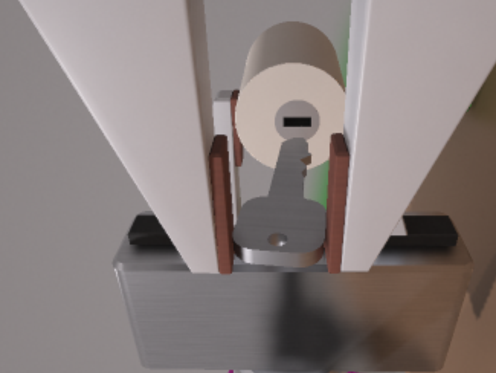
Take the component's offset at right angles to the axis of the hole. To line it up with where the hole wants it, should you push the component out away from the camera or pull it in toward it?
Push out
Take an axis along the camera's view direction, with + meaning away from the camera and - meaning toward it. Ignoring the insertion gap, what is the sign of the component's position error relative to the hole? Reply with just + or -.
-
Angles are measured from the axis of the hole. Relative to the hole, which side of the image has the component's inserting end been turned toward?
Right
